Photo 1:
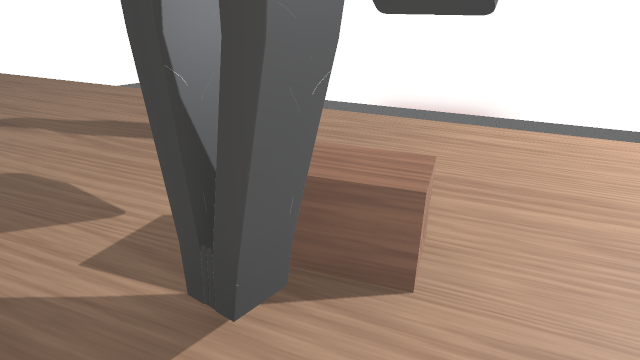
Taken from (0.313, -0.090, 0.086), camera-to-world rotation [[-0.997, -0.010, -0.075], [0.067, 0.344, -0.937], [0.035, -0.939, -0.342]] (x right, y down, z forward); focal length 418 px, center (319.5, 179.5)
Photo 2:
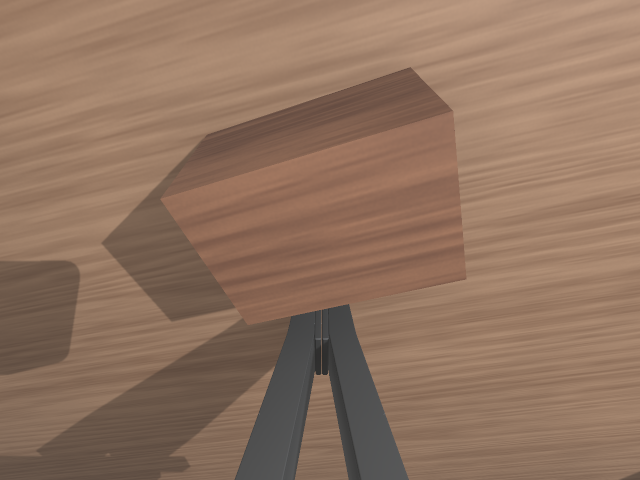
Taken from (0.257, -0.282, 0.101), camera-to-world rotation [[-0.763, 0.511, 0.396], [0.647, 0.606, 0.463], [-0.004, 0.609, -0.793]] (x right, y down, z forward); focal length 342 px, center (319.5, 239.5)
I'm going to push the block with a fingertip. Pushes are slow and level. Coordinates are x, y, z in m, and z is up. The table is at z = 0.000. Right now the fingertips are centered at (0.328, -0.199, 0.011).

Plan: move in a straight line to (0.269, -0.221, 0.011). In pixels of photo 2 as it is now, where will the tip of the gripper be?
(419, 199)

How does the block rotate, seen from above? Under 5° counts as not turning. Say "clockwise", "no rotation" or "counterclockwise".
counterclockwise

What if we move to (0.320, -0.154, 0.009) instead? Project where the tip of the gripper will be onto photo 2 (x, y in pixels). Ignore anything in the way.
(396, 355)
